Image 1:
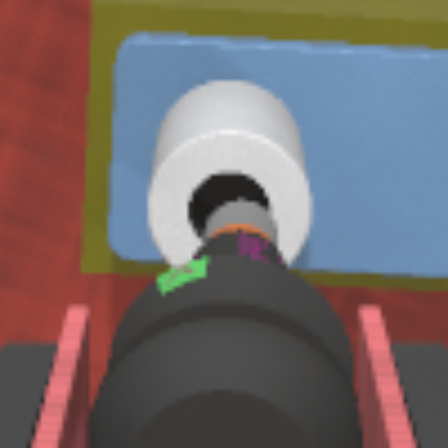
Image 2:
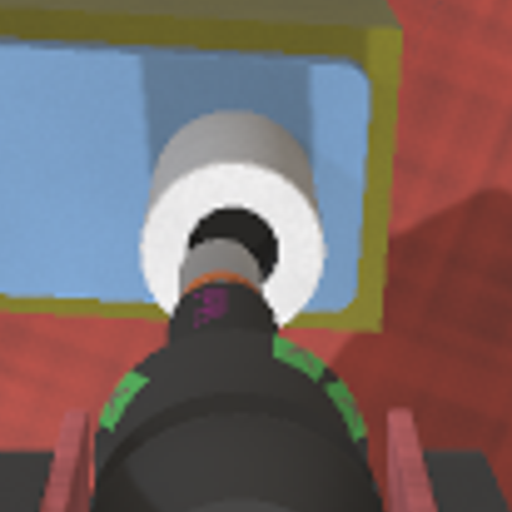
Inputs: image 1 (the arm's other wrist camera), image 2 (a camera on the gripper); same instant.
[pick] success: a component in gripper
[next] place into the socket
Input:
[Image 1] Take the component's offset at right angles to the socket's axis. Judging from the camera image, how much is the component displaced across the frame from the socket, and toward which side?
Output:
1.5 mm toward the right
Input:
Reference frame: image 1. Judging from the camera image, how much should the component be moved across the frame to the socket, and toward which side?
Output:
1.5 mm toward the left
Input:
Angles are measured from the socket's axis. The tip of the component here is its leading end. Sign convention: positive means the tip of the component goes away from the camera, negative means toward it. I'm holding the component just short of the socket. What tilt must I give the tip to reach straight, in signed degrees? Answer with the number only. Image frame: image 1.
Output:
-2
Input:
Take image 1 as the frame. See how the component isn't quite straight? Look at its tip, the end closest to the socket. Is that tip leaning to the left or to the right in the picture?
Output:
Right
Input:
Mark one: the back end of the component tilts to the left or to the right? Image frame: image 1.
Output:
left
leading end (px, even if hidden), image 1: [241, 235]
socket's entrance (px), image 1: [229, 211]
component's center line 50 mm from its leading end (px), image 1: [231, 362]
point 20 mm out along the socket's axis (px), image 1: [229, 256]
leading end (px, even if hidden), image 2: [219, 277]
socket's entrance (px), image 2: [232, 251]
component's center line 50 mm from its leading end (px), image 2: [229, 443]
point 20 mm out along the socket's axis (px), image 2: [231, 296]
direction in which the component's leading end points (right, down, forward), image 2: [-0.03, -0.25, 0.97]
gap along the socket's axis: 11.4 mm
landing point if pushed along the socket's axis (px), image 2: [220, 252]
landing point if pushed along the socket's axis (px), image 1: [240, 210]
